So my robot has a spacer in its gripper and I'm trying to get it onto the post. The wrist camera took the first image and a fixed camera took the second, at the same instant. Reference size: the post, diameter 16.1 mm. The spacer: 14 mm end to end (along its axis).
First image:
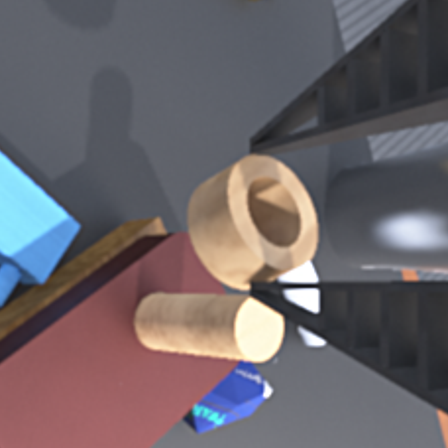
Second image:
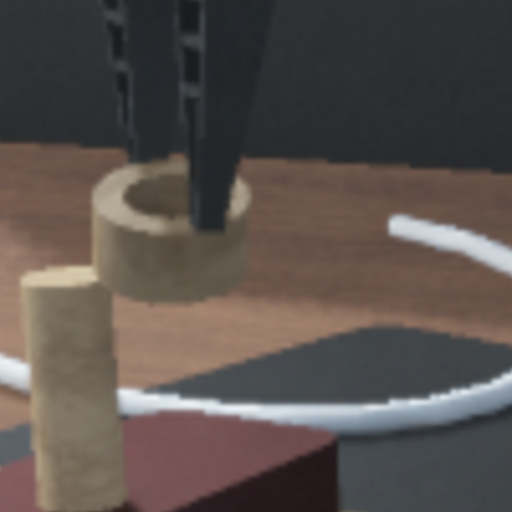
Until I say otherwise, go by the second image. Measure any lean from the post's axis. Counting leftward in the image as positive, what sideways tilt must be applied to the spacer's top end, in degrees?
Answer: 3°
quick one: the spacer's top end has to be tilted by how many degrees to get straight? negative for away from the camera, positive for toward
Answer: -17°
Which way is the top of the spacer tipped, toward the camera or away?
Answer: toward
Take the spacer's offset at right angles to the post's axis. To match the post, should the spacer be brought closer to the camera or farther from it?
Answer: Farther
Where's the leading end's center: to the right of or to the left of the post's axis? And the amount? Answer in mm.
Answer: right, 18.7 mm
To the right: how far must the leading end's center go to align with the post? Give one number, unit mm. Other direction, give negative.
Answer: -18.7
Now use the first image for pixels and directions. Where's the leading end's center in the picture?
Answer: [231, 233]
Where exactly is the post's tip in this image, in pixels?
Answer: [259, 328]
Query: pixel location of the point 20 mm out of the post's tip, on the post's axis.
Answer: [323, 332]
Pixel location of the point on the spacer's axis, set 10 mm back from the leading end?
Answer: [262, 218]
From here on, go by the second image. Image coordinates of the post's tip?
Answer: [64, 276]
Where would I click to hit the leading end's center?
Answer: [171, 267]
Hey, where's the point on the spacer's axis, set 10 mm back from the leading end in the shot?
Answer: [170, 216]
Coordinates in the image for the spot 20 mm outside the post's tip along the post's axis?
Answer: [55, 167]
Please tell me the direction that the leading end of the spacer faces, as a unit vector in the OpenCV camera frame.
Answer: [0.03, 0.89, 0.46]
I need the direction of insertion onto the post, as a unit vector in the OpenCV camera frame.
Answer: [0.09, 0.98, 0.19]
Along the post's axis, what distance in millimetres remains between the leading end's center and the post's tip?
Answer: 4.0 mm
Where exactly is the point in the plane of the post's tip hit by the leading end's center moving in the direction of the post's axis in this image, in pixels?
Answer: [172, 290]
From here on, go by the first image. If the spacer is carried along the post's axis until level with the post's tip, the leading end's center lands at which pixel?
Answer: [220, 234]
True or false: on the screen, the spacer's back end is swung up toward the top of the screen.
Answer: True
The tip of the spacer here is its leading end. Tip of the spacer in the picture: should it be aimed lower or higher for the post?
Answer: higher
